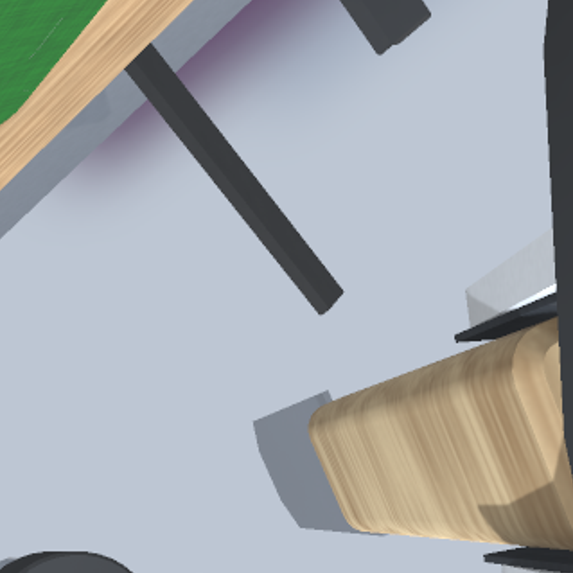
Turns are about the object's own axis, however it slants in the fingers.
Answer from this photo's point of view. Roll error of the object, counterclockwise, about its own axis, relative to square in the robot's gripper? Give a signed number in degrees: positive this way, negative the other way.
+16

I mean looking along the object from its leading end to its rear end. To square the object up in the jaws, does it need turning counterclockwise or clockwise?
counterclockwise
